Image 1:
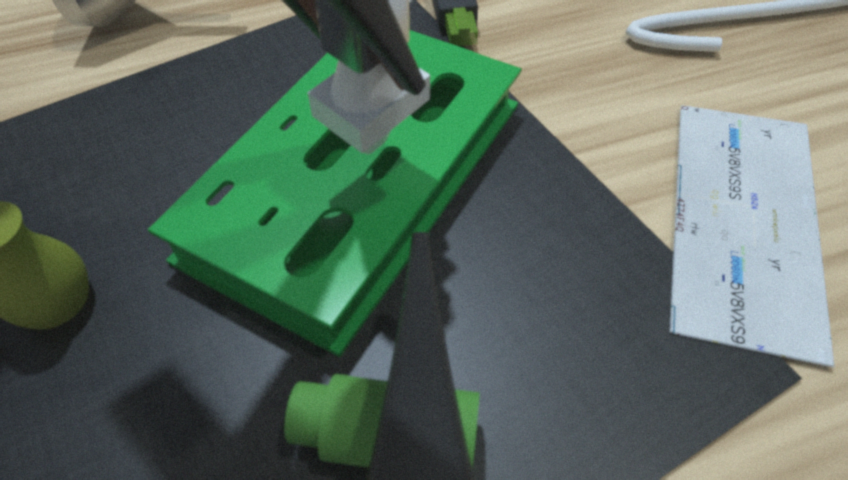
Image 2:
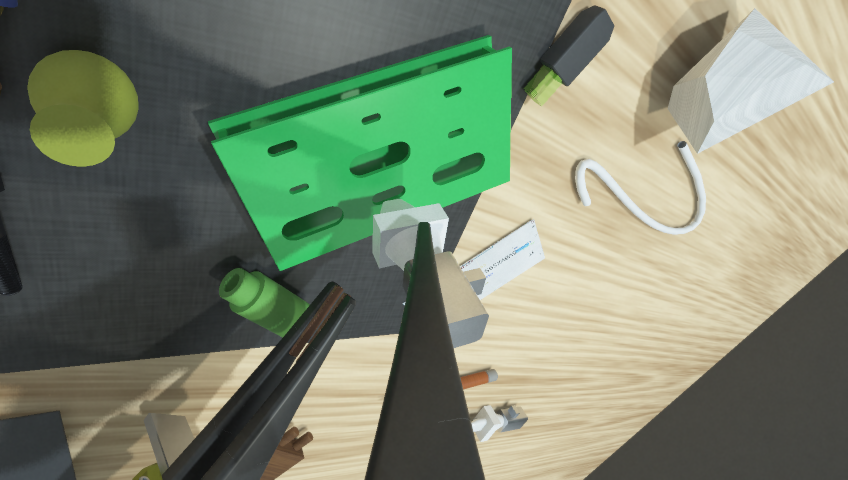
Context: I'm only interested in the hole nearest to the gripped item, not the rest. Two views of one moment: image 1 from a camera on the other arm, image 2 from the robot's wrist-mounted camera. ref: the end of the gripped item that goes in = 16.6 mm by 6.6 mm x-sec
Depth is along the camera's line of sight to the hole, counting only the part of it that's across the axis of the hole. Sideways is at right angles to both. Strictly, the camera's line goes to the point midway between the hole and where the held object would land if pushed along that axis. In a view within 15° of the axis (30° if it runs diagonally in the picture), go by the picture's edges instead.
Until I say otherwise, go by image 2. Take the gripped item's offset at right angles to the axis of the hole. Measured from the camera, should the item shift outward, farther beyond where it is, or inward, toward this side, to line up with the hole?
Outward

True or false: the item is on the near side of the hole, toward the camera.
True

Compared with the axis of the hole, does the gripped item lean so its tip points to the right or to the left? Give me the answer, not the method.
Right

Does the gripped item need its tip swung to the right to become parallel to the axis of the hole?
No

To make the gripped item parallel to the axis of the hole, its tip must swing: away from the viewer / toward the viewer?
Away

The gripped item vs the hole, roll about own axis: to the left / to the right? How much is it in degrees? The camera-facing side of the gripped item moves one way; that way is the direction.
12.1° right

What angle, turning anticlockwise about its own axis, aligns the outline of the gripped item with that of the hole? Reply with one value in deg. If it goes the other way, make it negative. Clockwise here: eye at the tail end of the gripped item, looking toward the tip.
12.1

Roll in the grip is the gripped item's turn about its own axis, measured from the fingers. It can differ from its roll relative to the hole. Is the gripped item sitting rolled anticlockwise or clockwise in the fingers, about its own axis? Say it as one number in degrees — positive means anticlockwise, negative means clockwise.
-0.2
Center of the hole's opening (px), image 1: [383, 162]
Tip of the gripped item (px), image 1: [374, 144]
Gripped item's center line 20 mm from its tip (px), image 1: [370, 101]
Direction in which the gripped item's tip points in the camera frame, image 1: [-0.01, 0.53, 0.85]
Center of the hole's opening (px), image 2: [388, 195]
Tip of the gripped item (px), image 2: [392, 203]
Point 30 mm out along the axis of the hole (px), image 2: [413, 233]
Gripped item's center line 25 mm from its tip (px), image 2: [411, 240]
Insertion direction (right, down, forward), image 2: [-0.40, -0.61, 0.69]
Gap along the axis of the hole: 8.8 mm
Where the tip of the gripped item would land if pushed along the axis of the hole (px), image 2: [385, 192]
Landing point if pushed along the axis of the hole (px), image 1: [376, 163]
